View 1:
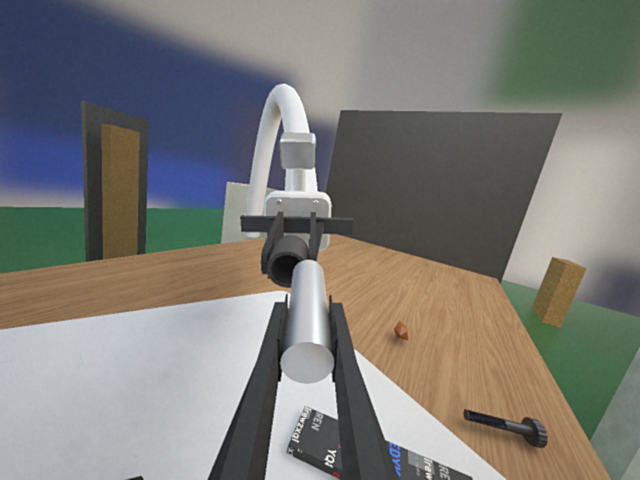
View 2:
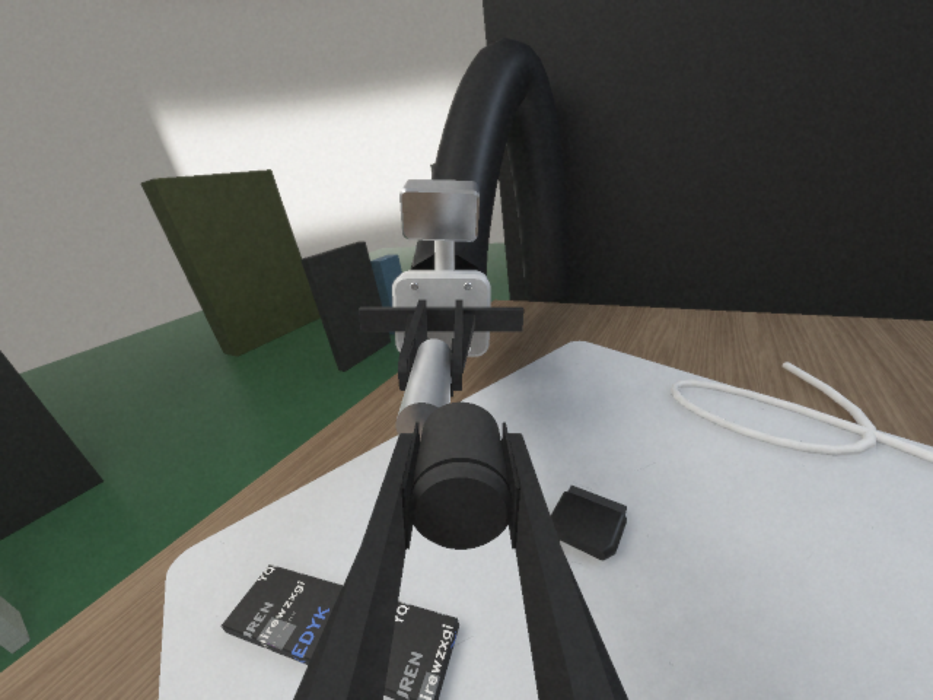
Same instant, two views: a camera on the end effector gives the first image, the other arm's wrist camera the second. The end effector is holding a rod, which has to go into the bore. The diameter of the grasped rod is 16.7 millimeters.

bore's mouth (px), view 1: [287, 270]
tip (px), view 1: [308, 274]
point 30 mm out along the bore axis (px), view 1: [281, 299]
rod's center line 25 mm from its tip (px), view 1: [308, 298]
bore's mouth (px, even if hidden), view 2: [460, 435]
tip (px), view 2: [422, 426]
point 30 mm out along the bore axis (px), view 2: [460, 391]
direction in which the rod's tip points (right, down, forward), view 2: [0.01, 0.34, -0.94]
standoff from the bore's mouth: 5 mm
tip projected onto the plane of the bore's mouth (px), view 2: [420, 435]
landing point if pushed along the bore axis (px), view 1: [308, 270]

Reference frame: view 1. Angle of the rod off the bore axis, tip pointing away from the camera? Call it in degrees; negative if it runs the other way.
0

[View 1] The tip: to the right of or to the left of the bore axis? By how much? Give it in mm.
12 mm right

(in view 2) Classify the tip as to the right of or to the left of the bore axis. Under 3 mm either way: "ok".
left

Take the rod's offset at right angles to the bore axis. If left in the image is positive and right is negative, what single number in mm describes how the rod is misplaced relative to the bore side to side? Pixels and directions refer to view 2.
+12 mm
